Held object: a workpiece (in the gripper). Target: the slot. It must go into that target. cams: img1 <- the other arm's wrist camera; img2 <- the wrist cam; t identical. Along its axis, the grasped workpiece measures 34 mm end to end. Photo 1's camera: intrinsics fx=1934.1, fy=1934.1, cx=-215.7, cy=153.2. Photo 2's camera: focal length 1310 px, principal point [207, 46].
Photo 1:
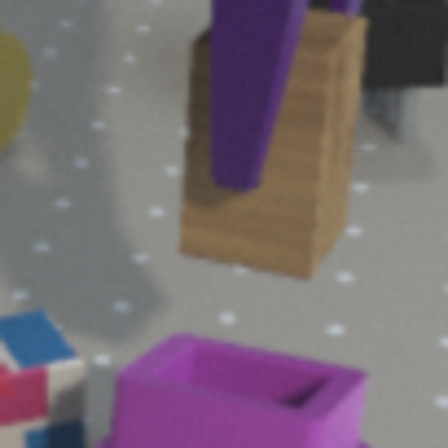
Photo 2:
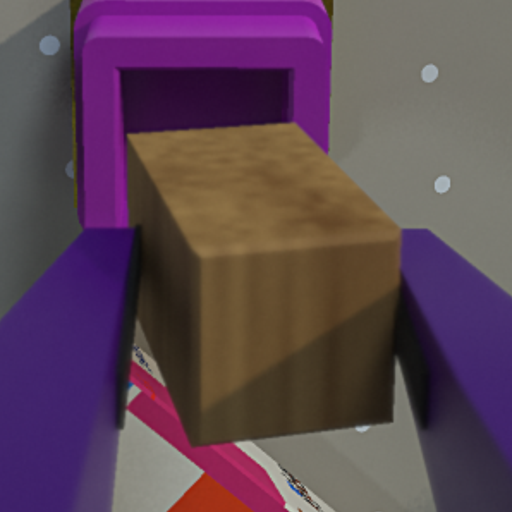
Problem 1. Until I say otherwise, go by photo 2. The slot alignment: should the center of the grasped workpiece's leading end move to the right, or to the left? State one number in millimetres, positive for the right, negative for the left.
-1
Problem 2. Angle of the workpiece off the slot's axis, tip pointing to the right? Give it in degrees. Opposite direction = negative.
-12.5
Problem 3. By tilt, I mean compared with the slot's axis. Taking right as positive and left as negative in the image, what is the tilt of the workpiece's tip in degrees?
-12.5°
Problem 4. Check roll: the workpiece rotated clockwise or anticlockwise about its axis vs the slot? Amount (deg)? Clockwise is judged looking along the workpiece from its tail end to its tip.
0.0°
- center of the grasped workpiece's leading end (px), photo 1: [263, 244]
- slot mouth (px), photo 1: [244, 373]
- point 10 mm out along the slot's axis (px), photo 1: [252, 308]
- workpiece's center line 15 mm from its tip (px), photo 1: [270, 149]
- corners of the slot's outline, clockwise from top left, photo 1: [151, 375], [195, 343], [333, 372], [297, 407]
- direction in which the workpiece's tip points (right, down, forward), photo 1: [0.02, 0.92, 0.38]
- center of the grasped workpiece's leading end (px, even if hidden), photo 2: [210, 207]
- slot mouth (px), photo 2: [203, 152]
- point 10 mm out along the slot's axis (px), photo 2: [204, 180]
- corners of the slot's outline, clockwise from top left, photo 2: [118, 72], [289, 72], [285, 231], [120, 231]
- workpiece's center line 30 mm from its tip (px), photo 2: [286, 324]
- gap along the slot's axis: 20 mm
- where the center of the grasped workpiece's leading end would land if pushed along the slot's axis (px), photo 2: [207, 148]
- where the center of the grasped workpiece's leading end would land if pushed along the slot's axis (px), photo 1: [246, 375]
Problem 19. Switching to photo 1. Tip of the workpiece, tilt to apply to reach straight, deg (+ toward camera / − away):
12.3°
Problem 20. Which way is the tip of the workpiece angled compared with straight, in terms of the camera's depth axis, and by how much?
Away from the camera, 12.3°
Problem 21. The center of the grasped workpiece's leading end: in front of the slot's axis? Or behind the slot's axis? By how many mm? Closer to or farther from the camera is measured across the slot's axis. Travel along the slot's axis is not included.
in front, 1 mm
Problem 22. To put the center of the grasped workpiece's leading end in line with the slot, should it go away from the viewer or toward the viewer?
away
